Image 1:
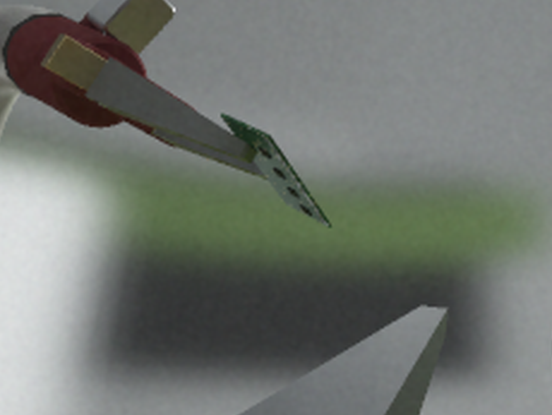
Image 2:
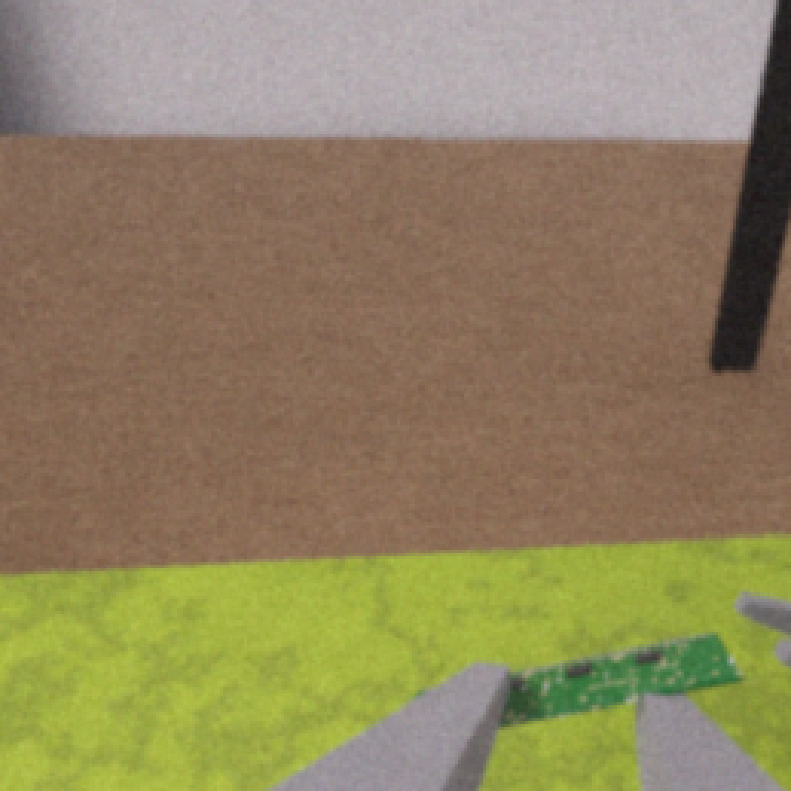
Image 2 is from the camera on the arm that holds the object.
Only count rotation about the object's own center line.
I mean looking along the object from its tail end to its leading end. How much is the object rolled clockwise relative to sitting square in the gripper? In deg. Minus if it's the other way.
-18

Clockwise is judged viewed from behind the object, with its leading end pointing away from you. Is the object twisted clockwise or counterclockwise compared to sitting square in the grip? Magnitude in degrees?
counterclockwise, 18°
